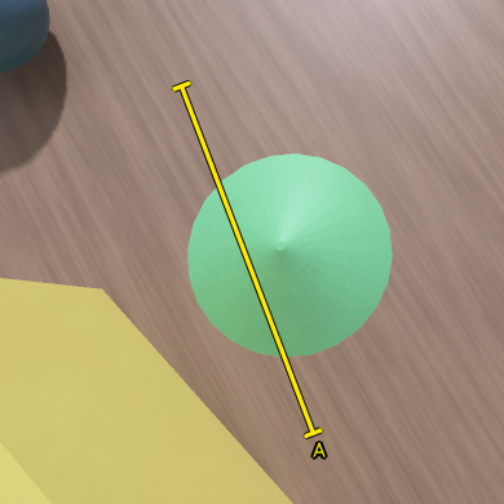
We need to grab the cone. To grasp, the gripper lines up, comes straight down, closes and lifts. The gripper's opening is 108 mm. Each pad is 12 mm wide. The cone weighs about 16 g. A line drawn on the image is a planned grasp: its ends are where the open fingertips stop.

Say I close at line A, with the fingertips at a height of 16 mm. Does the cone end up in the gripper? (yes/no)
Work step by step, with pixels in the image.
Open fingertips: [181, 86] and [313, 433]
Way in: clear.
Between the pads: nothing. They close 1 mm short of it.
Answer: no
